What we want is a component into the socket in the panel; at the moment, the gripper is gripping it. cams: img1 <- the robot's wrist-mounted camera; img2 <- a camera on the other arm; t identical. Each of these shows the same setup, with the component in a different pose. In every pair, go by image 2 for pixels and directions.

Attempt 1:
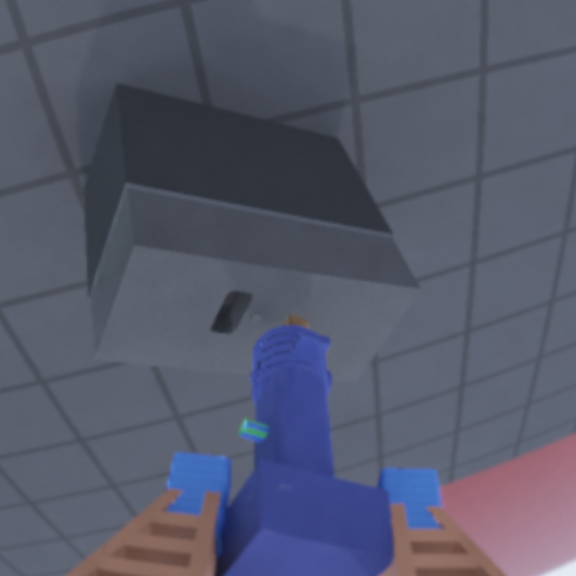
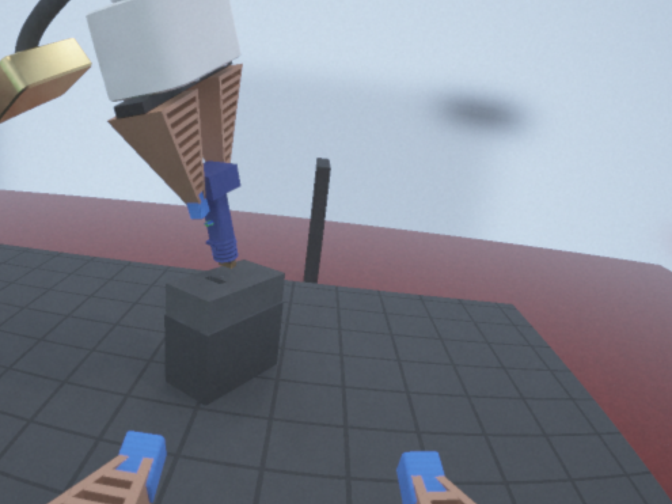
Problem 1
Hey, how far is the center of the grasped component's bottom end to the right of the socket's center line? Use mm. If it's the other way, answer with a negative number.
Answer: 6.5
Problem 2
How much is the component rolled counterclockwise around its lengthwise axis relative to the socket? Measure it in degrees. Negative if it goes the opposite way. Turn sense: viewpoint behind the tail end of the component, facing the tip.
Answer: -2
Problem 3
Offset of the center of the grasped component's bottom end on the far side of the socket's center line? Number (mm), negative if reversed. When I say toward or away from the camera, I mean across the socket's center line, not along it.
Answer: 9.1

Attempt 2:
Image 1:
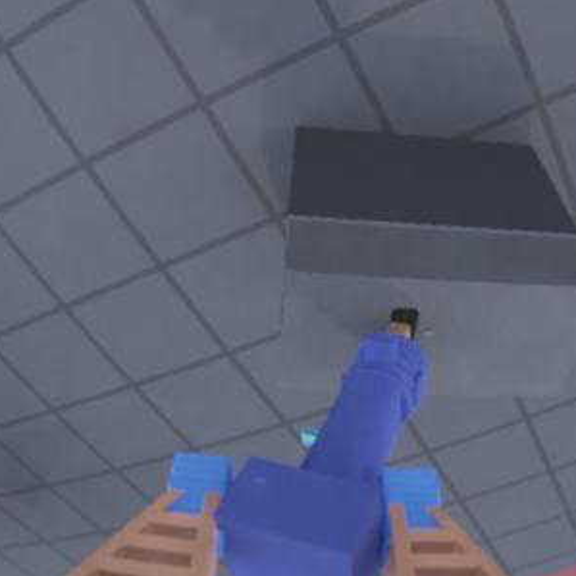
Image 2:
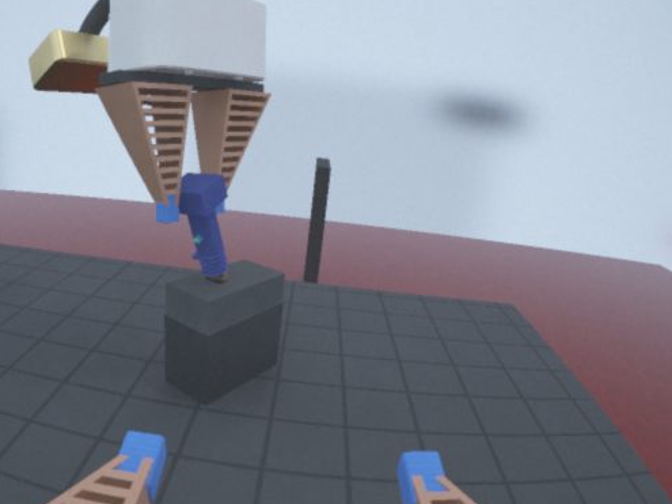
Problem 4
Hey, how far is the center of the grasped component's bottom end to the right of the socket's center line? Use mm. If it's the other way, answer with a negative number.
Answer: 1.2
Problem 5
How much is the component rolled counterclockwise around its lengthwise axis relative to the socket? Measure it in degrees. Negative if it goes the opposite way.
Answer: 11
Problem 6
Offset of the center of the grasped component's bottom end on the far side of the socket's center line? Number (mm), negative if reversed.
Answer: -1.2

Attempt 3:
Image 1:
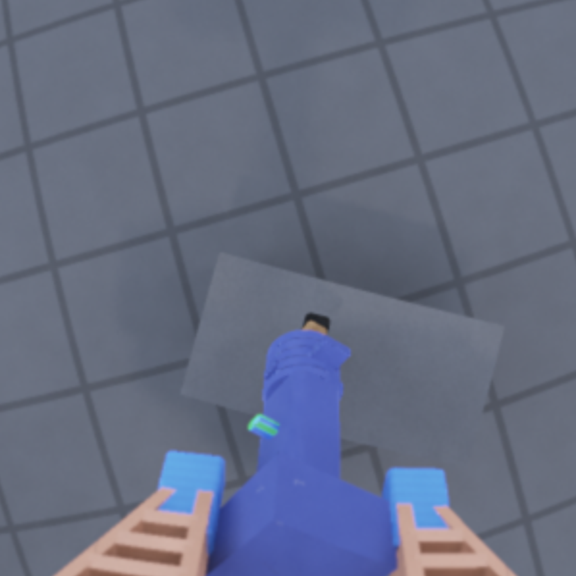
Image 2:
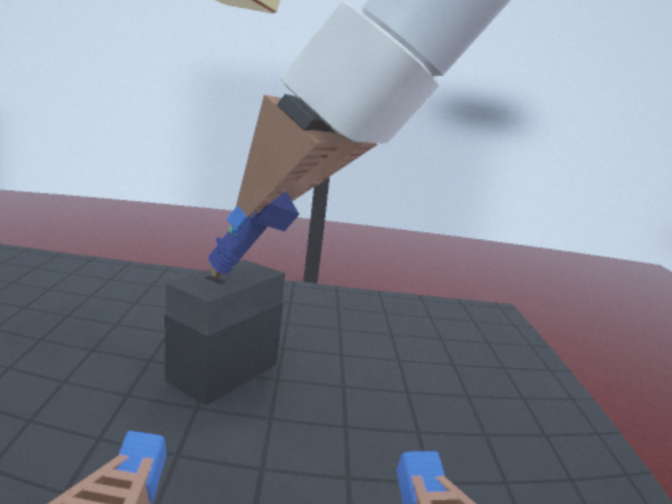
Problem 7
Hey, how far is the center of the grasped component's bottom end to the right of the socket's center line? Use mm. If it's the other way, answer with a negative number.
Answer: -1.1
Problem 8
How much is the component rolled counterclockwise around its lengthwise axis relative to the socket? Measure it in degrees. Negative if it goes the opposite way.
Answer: -20
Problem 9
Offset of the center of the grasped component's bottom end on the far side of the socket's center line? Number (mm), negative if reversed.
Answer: -1.2

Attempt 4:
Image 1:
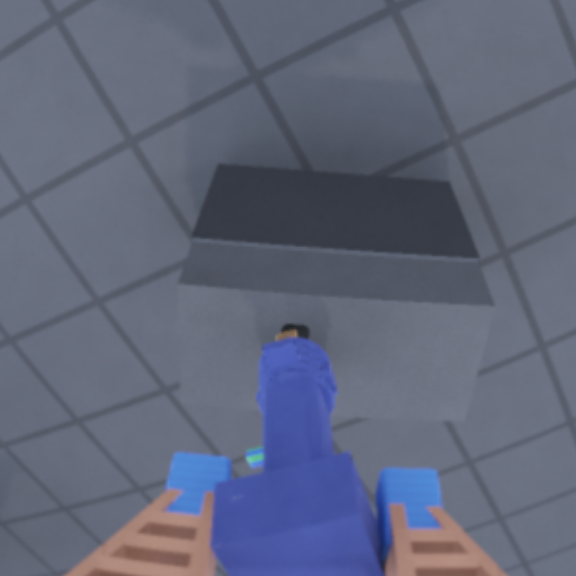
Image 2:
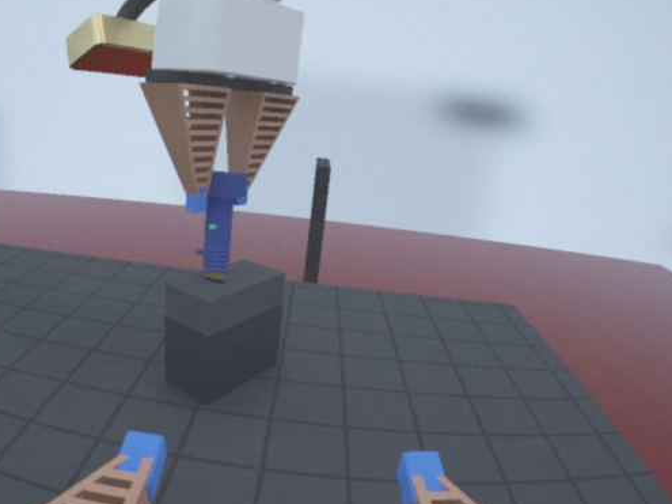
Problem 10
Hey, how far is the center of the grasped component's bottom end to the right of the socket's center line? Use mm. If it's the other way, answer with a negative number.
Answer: -0.1
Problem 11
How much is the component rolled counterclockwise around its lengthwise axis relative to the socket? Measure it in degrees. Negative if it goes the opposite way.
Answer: 21
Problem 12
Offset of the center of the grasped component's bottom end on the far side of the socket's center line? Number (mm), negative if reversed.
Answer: 0.1

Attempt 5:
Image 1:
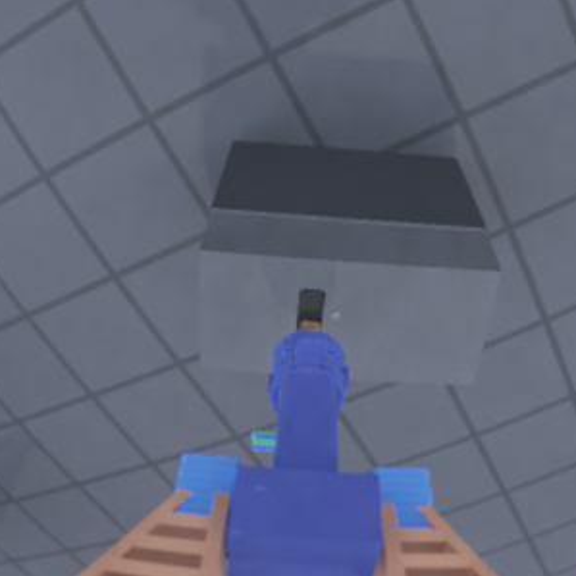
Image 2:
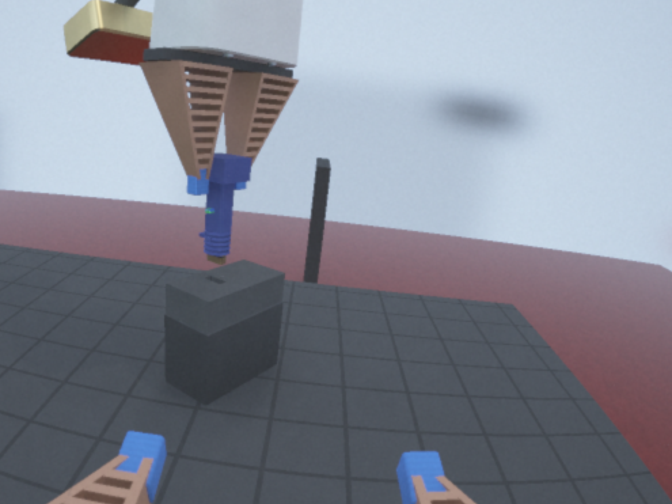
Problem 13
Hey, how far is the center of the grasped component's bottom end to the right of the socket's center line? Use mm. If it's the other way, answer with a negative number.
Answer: 0.0
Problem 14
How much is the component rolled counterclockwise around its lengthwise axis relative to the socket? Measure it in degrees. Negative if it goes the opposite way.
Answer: 0
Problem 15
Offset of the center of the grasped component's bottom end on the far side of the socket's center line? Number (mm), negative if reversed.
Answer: 0.0
